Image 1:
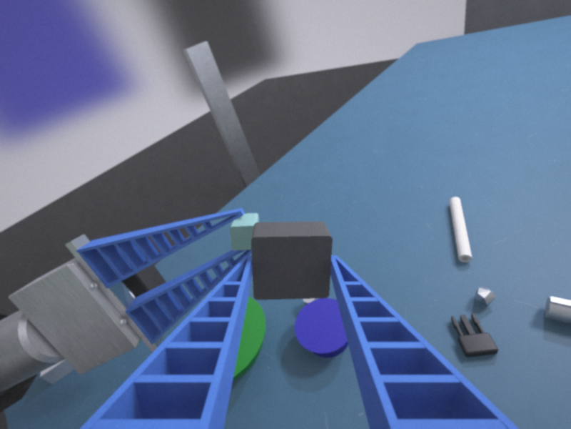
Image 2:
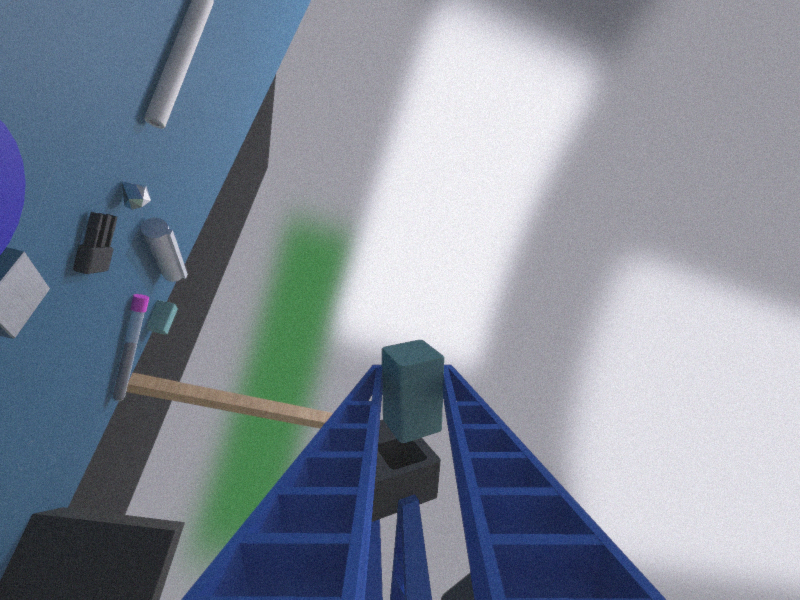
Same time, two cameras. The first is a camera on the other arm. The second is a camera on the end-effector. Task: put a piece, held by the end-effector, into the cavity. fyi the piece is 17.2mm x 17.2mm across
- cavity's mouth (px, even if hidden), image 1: (277, 245)
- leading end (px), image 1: (243, 238)
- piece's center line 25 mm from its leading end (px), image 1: (247, 226)
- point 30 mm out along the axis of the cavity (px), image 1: (276, 225)
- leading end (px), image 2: (411, 424)
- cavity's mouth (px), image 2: (401, 451)
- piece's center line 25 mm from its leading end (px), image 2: (412, 363)
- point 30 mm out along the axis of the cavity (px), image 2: (404, 392)
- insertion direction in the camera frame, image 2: [-0.05, 0.96, 0.29]
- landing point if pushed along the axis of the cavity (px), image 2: (407, 491)
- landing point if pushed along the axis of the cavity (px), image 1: (238, 260)
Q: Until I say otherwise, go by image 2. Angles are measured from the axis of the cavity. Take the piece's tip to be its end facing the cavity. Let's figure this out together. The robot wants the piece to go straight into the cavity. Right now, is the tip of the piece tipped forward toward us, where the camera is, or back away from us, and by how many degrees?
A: Back away from us, 2 degrees.
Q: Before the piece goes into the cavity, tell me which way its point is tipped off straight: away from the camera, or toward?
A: Away
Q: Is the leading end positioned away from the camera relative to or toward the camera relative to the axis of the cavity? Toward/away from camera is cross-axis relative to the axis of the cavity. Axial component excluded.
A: toward
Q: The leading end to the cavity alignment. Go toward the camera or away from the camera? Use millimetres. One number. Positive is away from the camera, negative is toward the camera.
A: 23
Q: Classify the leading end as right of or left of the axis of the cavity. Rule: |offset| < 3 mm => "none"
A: right
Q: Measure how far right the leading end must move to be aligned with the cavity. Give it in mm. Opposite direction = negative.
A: -4
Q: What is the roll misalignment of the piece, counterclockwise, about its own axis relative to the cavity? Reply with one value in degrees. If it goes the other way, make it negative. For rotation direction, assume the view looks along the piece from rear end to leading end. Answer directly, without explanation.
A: -2
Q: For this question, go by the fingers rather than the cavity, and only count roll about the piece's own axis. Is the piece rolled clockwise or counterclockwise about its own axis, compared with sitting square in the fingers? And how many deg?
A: counterclockwise, 26°
